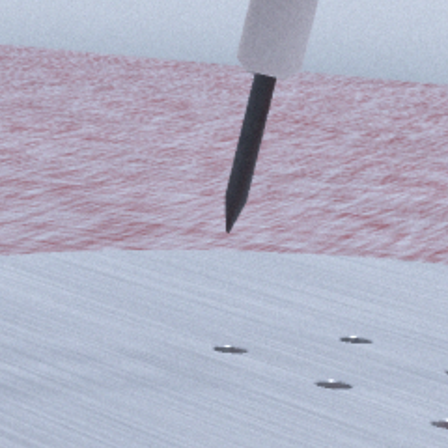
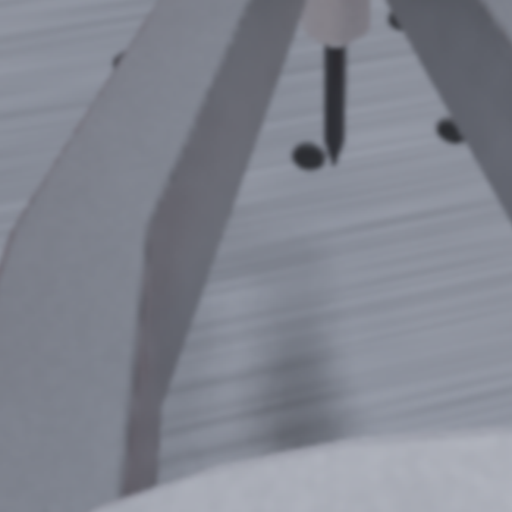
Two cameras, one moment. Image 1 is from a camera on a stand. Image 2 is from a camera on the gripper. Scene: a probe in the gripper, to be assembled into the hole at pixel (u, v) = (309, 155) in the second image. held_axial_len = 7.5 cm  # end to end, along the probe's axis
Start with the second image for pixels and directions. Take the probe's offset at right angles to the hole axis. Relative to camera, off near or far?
Near

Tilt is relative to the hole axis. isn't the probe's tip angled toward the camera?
yes

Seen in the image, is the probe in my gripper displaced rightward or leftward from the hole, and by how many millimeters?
Rightward, 4.3 mm

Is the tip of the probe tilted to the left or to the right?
The tip is tilted to the right.
